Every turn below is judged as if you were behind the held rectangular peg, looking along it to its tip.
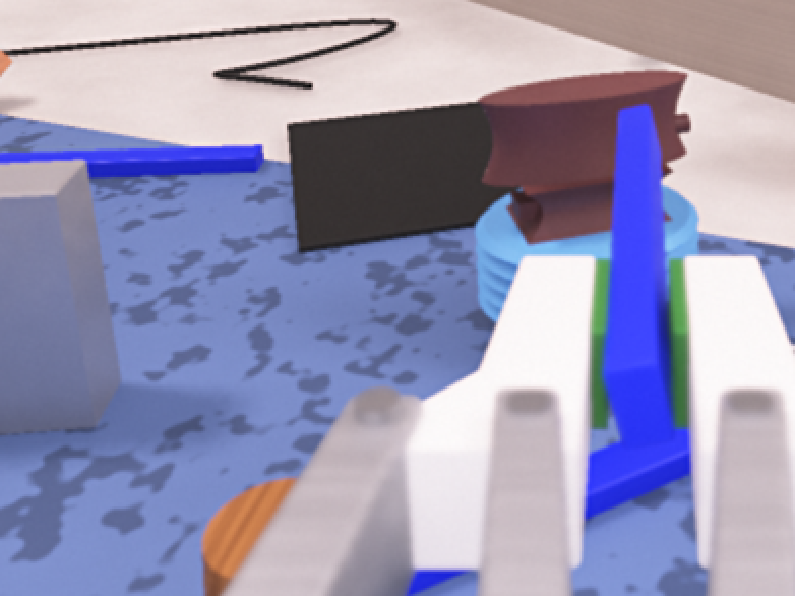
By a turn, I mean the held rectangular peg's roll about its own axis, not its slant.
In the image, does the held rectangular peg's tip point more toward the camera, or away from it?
away
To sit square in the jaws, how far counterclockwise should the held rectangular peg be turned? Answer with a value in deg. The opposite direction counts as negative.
-13
